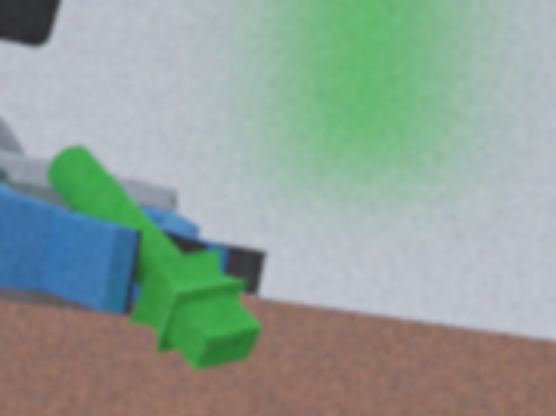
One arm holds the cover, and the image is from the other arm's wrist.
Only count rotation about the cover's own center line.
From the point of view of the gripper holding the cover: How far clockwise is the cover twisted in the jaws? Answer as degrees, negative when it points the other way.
+10
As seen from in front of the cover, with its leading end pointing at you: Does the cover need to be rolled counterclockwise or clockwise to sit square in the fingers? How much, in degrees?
clockwise, 10°
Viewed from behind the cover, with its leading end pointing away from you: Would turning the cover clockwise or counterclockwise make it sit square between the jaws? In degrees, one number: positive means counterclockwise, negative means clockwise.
+10
